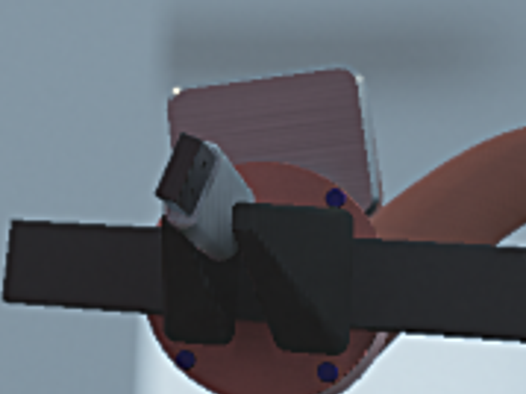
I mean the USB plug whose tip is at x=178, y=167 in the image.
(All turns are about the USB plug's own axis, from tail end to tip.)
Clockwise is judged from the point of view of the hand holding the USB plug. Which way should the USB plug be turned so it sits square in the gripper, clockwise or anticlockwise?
clockwise
